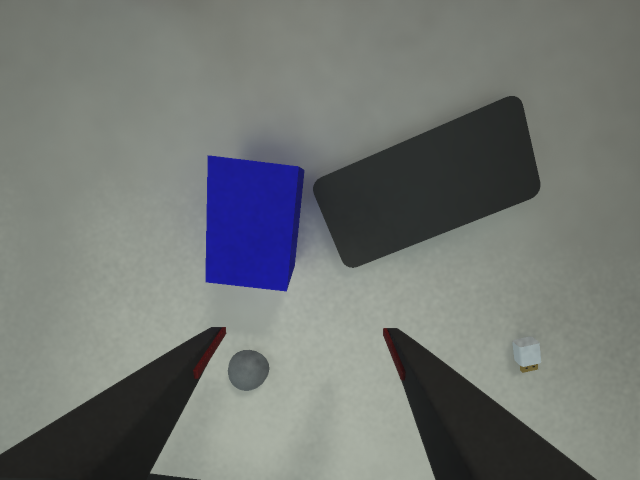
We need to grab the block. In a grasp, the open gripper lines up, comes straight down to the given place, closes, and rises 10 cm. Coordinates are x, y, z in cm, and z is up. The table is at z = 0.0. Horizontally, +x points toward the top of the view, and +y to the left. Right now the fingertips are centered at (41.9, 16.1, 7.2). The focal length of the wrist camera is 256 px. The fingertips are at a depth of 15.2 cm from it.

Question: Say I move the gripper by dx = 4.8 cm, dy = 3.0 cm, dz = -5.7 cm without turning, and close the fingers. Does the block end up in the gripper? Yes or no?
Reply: Yes

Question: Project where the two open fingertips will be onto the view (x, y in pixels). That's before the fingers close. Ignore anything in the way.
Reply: (209, 232) and (330, 233)
